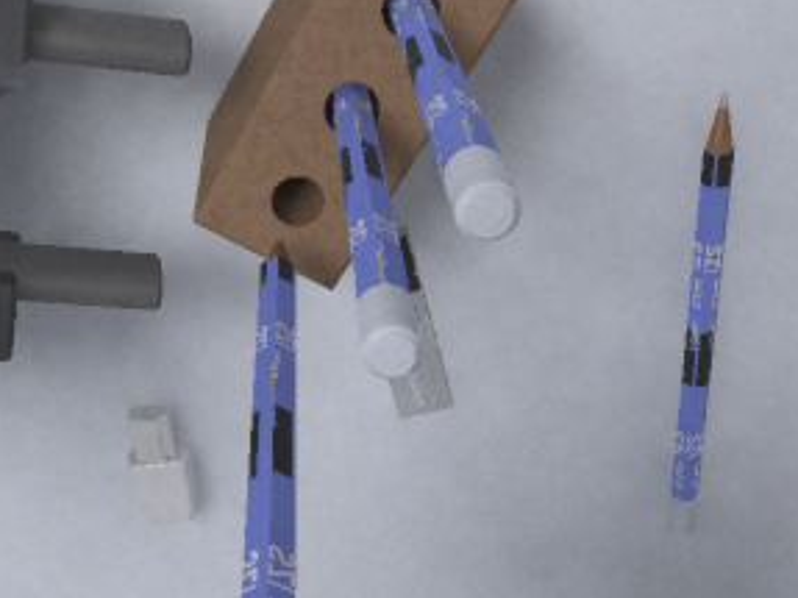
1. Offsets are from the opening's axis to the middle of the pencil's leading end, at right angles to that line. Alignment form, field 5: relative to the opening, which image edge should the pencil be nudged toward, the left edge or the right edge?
Right edge
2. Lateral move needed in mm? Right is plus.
4 mm
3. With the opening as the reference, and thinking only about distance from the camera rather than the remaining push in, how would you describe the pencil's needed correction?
Closer to the camera
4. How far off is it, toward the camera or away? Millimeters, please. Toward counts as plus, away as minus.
-6 mm
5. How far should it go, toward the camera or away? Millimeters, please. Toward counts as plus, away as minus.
+6 mm
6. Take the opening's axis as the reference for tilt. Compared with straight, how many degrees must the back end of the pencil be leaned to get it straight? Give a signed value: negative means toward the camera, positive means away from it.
-1.7°
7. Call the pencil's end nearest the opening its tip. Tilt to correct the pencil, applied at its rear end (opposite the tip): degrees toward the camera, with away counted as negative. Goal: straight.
1.7°
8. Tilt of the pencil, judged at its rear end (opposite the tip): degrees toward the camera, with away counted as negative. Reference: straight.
-1.7°
